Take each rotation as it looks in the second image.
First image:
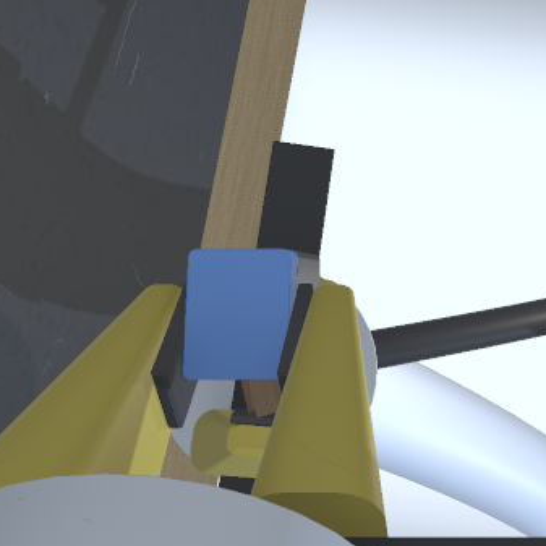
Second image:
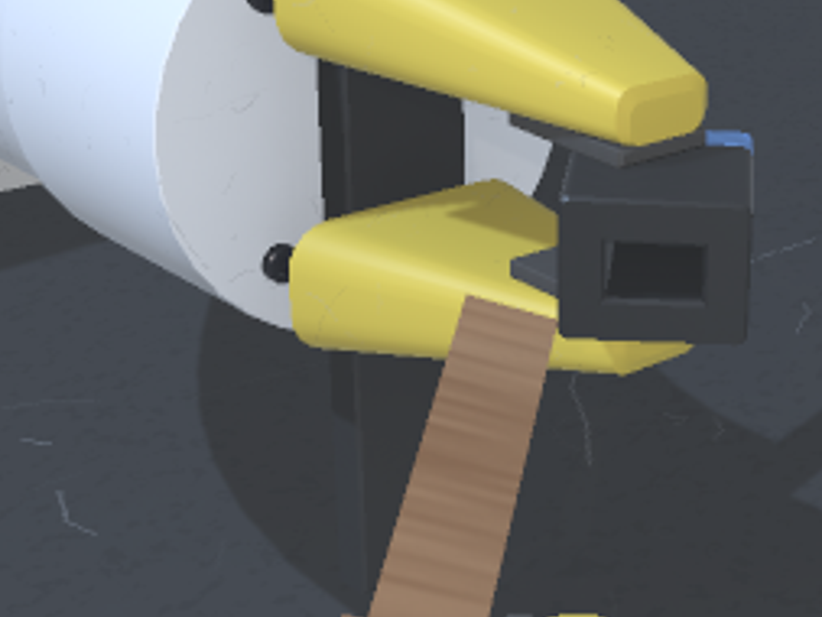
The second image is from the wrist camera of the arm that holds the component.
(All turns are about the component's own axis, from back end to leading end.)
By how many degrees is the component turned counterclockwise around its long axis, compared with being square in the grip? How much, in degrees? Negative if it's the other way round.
-22

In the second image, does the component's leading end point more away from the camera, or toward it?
away

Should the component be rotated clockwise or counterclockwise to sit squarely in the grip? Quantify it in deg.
counterclockwise, 22°
